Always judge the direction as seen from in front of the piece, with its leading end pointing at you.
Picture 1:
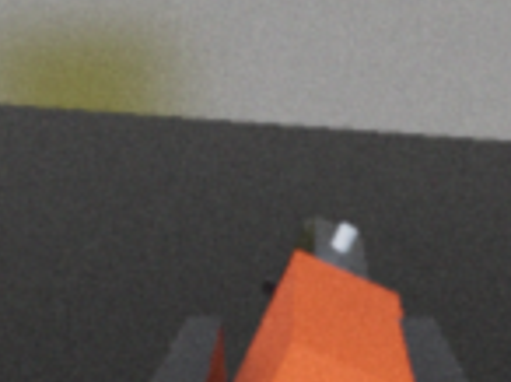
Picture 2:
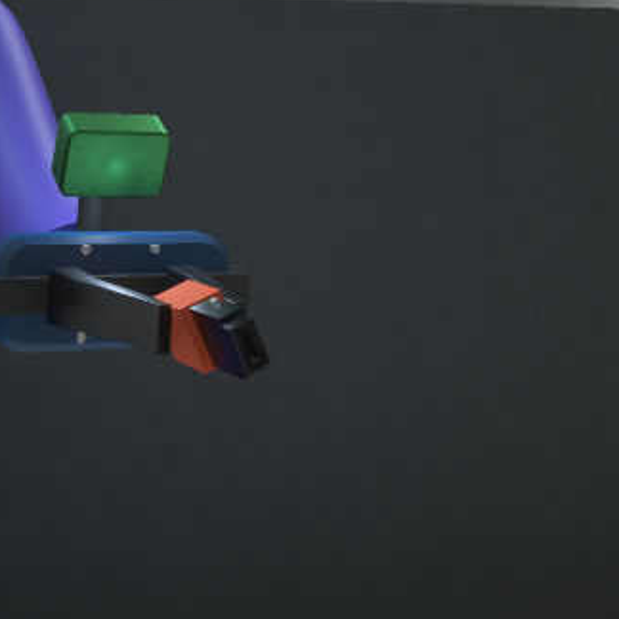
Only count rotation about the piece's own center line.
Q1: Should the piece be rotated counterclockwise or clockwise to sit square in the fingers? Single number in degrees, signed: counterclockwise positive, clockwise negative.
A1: -25
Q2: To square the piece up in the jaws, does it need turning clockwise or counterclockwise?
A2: Clockwise
